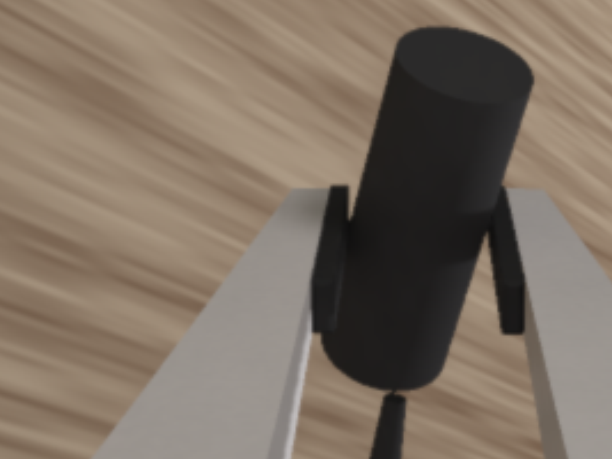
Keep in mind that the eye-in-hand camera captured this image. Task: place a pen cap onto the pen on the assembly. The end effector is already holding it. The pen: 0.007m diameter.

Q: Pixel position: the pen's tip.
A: x=395, y=398
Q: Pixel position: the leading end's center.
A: x=382, y=348
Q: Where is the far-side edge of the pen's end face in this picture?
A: x=395, y=393
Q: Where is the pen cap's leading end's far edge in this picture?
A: x=391, y=308
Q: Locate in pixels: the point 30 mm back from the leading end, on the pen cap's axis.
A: x=464, y=64
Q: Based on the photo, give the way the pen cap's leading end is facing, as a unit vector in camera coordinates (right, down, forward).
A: [-0.22, 0.86, 0.45]
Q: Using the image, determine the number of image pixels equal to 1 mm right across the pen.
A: 11.2
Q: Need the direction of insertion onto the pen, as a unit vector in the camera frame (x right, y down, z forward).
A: [-0.15, 0.98, 0.16]
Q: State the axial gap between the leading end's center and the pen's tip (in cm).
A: 0.42 cm
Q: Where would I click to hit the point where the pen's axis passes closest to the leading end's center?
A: x=401, y=354
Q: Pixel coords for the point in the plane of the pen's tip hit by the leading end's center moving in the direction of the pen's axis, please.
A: x=375, y=391
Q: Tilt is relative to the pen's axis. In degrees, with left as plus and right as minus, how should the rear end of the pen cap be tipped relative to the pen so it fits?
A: +6°
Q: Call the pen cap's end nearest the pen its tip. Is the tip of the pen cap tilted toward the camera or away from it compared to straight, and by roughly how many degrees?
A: Away from the camera, 18°
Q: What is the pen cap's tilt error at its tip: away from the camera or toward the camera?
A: The tip is off by 18° away from the camera.
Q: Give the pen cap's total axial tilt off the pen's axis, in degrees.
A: 19 deg
